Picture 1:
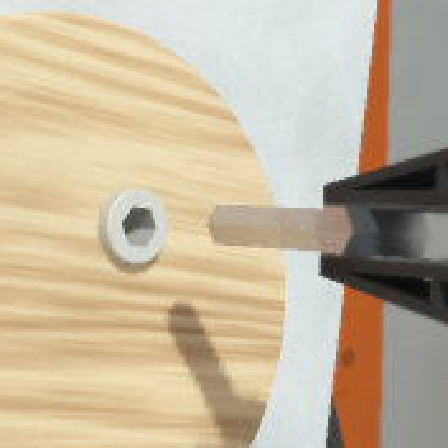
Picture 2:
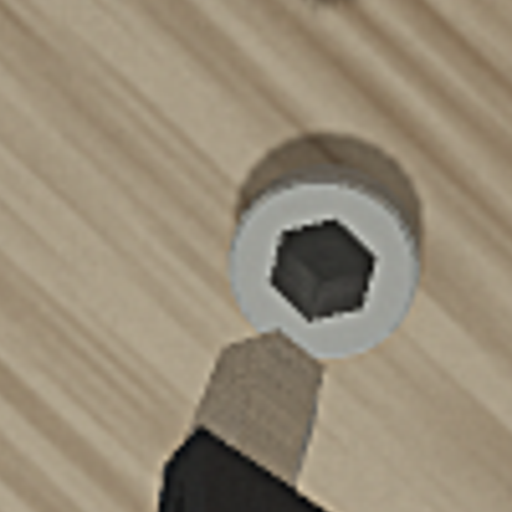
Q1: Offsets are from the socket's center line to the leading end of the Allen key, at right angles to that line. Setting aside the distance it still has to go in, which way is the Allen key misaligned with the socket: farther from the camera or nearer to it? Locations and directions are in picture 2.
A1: Farther
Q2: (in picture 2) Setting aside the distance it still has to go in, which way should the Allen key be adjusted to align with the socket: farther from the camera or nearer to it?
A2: Nearer
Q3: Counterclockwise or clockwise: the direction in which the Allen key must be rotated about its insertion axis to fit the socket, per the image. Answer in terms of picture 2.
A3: clockwise
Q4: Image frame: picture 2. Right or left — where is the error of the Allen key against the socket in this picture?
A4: Left
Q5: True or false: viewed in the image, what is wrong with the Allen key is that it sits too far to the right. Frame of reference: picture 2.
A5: False
